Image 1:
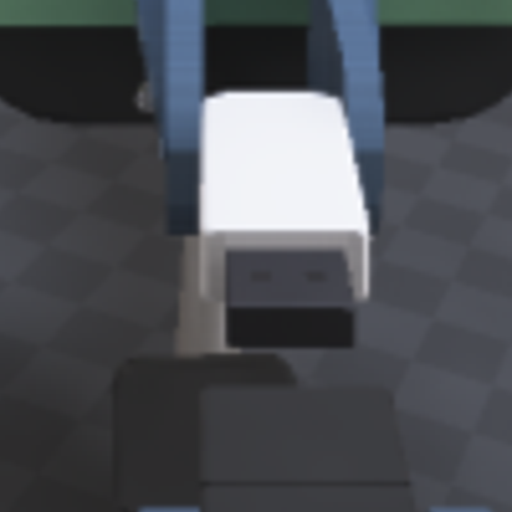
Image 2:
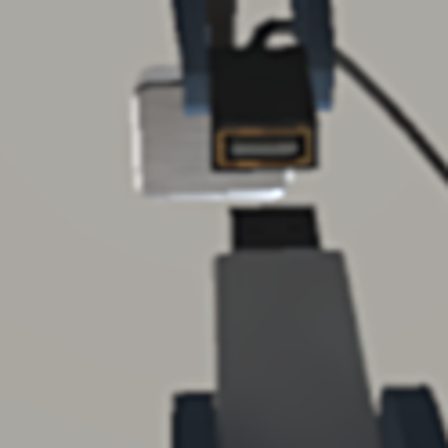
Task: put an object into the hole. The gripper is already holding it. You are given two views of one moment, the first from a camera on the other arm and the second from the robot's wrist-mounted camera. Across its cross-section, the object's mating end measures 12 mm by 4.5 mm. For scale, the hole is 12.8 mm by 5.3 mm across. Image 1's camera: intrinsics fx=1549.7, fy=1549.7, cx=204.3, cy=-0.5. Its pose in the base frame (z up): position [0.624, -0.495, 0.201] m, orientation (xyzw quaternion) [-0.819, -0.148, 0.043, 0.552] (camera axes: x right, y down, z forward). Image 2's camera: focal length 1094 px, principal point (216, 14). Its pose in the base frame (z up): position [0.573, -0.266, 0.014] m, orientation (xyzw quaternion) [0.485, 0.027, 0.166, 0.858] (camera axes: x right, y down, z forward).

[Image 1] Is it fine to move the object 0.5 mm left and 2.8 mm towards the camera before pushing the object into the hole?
Not yet. That move goes the wrong way. Shift the object 0.5 mm left and 2.8 mm away from the camera. Then push it straight in.
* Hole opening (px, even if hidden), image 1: (295, 432)
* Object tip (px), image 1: (290, 327)
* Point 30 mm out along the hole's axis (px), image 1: (279, 267)
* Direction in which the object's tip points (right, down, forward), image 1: [0.00, 0.31, -0.95]
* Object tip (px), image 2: (272, 216)
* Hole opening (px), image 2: (264, 147)
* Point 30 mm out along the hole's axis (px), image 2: (279, 285)
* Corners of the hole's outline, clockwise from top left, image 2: (221, 133), (308, 131), (308, 161), (221, 163)
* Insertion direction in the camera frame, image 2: [-0.02, -0.45, 0.89]
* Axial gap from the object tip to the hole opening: 12.7 mm
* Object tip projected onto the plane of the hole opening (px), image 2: (266, 163)
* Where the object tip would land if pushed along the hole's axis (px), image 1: (298, 403)
